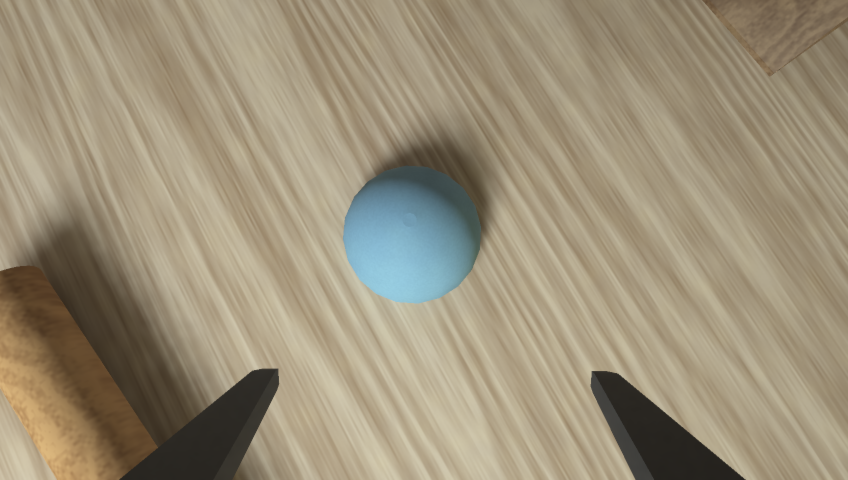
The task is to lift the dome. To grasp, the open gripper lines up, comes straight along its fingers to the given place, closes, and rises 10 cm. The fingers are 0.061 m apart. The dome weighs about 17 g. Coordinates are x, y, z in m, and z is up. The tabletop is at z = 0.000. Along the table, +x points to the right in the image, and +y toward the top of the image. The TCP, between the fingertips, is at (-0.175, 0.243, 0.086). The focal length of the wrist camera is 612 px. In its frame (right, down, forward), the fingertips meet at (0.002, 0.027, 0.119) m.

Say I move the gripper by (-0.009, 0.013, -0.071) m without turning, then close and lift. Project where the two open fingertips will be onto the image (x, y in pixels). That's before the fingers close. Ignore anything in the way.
(308, 326) and (502, 328)

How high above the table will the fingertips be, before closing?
0.015 m

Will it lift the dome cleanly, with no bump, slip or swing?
No.
